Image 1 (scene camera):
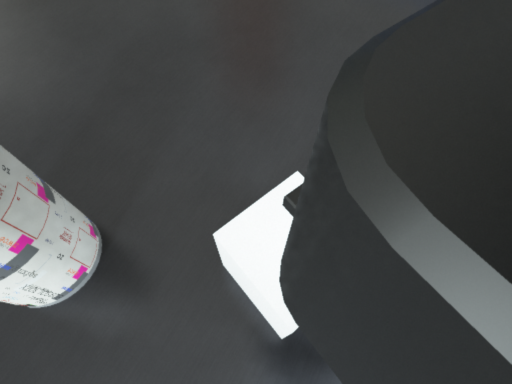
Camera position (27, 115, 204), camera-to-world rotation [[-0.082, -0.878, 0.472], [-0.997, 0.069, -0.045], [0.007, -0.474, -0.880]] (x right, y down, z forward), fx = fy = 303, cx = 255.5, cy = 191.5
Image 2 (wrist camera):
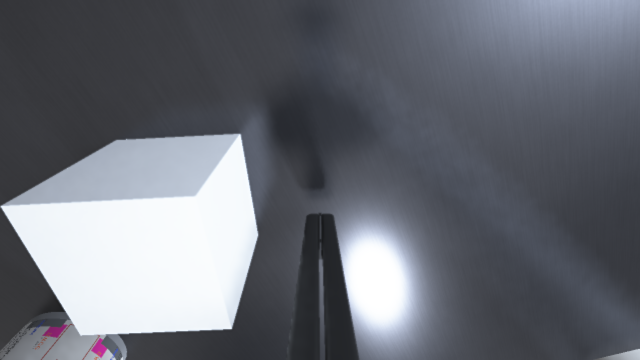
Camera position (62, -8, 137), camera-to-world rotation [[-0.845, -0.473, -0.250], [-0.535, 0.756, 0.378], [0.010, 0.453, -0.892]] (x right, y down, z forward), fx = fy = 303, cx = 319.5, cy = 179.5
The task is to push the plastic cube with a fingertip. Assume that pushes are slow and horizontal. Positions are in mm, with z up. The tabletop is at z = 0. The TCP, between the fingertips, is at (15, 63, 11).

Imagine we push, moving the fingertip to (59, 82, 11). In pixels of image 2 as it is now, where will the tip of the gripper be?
(223, 205)

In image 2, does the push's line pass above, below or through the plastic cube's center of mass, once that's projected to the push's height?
Through it

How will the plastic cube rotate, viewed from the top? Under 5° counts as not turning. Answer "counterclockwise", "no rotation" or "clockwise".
no rotation

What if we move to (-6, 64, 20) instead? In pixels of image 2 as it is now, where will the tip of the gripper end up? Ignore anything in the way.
(356, 248)

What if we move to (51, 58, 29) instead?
(253, 195)
